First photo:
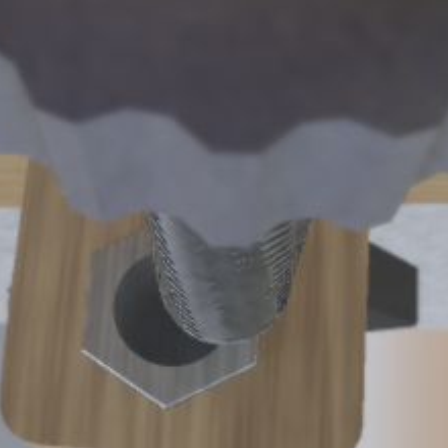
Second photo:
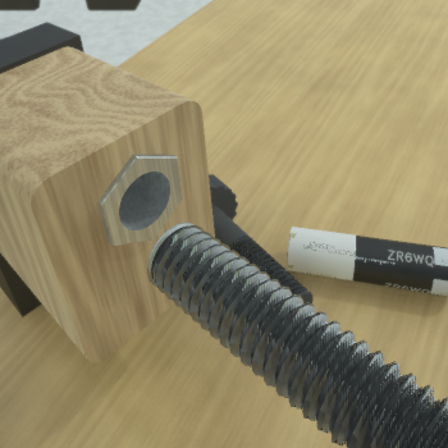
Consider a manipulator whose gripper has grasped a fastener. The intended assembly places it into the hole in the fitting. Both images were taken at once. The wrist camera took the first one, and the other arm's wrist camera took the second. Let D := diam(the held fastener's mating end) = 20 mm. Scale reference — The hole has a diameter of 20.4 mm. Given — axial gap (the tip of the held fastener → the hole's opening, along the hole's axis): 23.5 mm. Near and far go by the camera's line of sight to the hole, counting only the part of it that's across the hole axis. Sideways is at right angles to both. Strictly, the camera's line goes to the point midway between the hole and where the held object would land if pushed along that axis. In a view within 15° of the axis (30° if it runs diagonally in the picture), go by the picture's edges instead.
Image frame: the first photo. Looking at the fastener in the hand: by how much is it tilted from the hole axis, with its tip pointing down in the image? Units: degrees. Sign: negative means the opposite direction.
+0.1

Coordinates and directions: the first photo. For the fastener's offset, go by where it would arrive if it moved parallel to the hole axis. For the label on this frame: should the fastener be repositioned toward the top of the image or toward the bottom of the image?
Top
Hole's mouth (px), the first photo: (172, 307)
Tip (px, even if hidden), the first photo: (225, 282)
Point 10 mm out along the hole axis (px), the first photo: (170, 292)
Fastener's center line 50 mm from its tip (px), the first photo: (230, 157)
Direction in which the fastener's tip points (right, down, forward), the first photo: [-0.22, 0.33, 0.92]
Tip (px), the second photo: (173, 253)
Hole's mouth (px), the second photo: (145, 201)
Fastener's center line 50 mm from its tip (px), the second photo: (336, 380)
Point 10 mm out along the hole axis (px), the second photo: (166, 216)
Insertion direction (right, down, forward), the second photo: [-0.63, -0.35, 0.69]
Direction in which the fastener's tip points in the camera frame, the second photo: [-0.64, -0.36, 0.69]
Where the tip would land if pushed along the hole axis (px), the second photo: (122, 213)
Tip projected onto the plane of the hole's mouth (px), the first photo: (223, 318)

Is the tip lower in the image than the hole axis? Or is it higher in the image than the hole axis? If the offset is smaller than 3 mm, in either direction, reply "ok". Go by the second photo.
Lower
